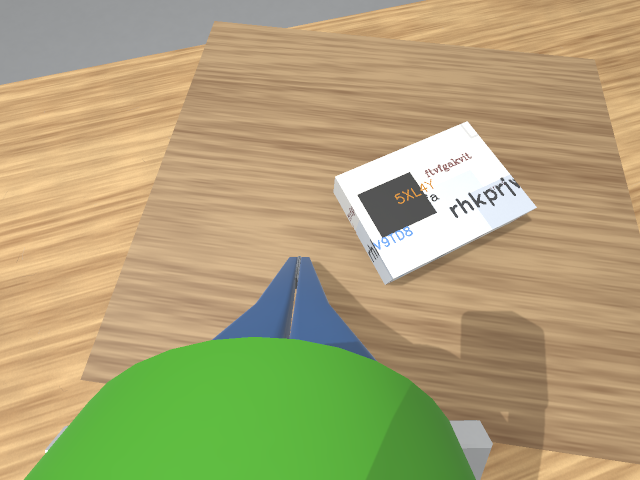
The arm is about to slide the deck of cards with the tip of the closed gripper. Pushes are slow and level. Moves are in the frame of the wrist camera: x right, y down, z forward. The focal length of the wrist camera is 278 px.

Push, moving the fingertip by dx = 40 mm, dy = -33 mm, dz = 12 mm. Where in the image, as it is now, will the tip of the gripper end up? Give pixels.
(366, 205)

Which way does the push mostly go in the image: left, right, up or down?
right

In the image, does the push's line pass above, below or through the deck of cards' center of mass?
Above it

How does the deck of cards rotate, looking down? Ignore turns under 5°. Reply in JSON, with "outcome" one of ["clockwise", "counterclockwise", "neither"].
{"outcome": "clockwise"}
